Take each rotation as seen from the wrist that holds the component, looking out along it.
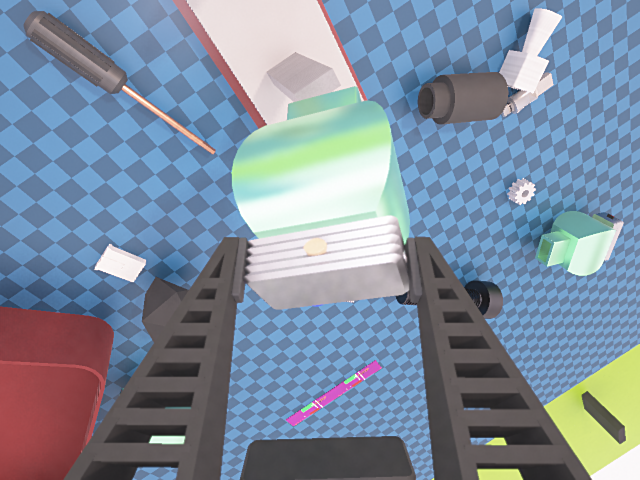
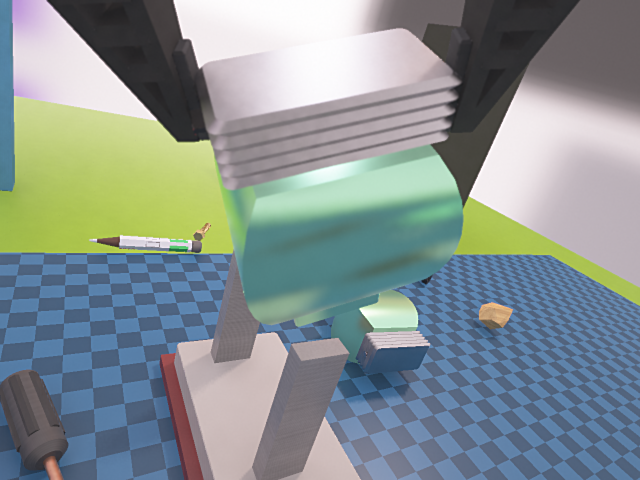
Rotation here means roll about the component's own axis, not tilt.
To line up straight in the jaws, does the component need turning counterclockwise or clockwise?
Clockwise
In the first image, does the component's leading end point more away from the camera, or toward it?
Away
